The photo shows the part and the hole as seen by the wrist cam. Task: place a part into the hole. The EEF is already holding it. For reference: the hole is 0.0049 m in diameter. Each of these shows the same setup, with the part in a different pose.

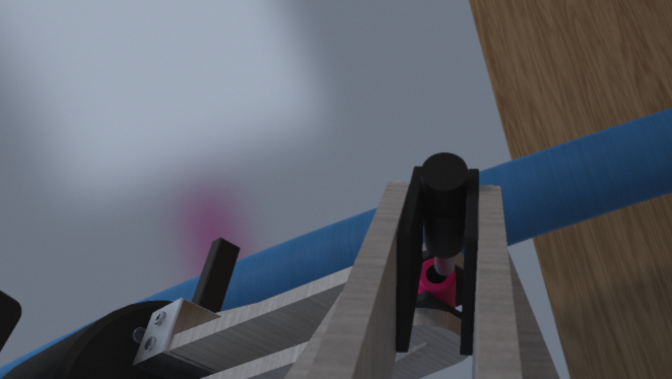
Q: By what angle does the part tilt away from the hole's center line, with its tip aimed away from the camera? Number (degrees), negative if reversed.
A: 3.1

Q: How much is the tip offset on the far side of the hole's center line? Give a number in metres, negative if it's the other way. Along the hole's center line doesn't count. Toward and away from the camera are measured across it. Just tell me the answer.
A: 0.0004

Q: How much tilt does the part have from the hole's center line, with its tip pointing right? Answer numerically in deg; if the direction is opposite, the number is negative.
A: 0.2
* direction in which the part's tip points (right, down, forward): [-0.03, 0.66, 0.75]
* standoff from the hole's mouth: 0.0021 m

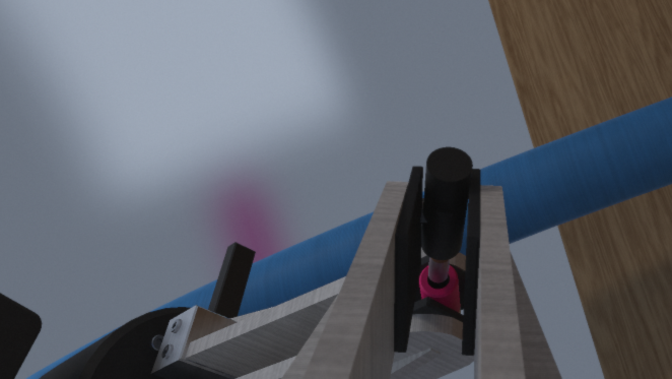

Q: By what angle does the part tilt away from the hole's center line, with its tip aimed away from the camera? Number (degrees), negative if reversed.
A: -2.8

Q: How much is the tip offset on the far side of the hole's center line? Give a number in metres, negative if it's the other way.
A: 0.0002

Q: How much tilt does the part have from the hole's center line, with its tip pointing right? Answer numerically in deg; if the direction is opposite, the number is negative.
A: -7.3
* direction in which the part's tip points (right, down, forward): [-0.09, 0.73, 0.67]
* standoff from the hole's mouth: 0.0015 m

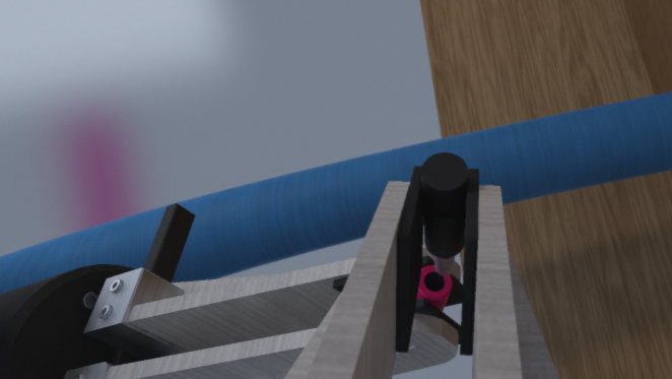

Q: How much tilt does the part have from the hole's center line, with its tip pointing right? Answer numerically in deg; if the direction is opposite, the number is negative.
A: 9.9
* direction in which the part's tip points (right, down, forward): [-0.03, 0.66, 0.75]
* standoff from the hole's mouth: 0.0076 m

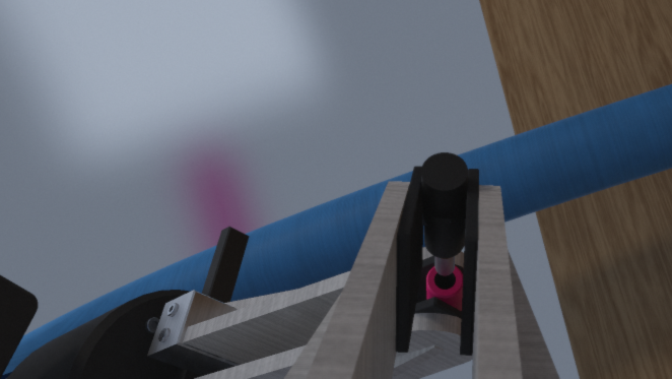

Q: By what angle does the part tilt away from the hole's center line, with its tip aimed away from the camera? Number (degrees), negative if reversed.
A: 0.0

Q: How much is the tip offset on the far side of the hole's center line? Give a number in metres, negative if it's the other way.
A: 0.0000

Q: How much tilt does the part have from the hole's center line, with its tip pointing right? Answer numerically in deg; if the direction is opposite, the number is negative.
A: 0.0
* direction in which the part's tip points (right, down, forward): [-0.03, 0.66, 0.75]
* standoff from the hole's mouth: 0.0057 m

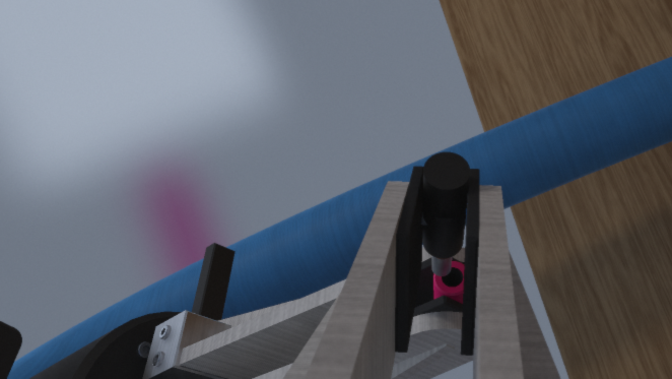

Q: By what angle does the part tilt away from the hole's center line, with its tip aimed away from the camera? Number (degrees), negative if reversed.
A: -0.5

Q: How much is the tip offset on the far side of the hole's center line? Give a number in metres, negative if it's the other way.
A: -0.0003

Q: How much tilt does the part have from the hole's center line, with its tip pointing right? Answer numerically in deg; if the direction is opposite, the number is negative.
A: -1.9
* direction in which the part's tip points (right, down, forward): [-0.06, 0.67, 0.74]
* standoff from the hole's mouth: 0.0048 m

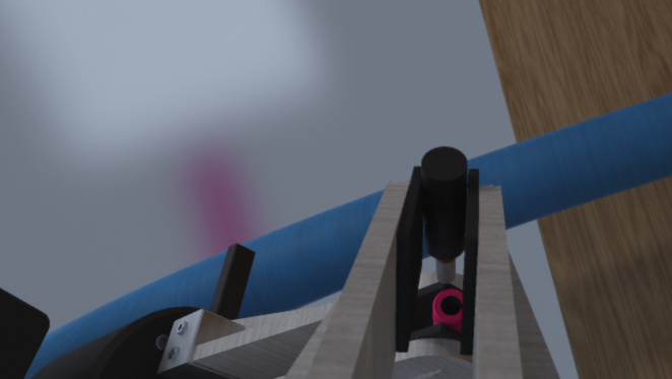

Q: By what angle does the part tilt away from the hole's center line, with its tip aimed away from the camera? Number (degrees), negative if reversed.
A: -6.3

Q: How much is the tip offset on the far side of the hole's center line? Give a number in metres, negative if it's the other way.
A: 0.0007

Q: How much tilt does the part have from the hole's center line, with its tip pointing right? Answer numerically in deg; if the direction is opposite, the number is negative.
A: 0.5
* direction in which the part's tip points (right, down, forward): [-0.02, 0.74, 0.67]
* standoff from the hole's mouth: 0.0131 m

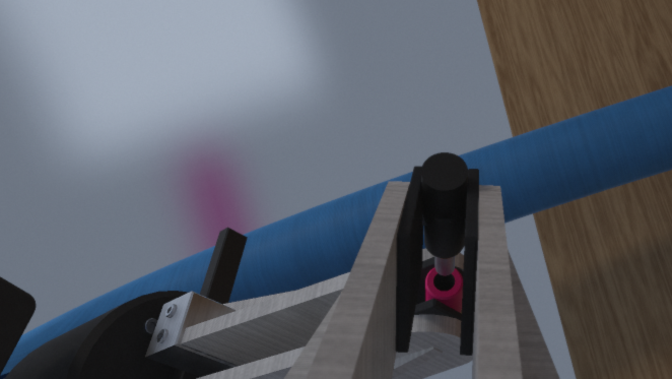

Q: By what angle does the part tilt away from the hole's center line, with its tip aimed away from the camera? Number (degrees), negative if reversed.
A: 0.1

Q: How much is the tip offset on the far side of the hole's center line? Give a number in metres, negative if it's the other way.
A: 0.0001

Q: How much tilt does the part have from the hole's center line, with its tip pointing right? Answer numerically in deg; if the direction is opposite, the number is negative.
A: 0.3
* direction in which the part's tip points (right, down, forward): [-0.03, 0.66, 0.75]
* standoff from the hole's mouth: 0.0062 m

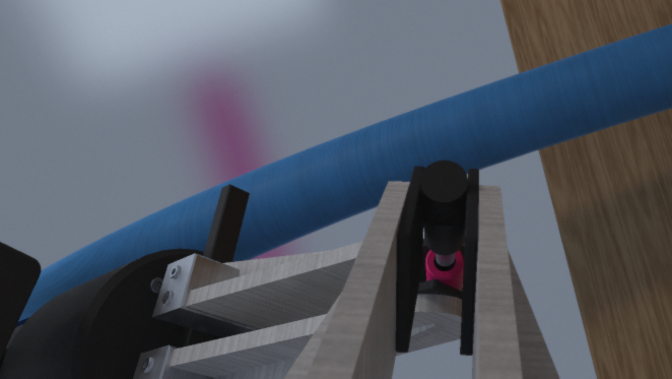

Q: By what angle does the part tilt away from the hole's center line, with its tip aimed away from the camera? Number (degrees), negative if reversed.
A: 0.5

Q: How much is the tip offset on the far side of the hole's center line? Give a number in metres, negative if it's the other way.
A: 0.0002

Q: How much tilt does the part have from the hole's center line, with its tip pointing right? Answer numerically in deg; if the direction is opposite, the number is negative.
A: -0.2
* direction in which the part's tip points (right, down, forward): [-0.03, 0.57, 0.82]
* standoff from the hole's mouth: 0.0015 m
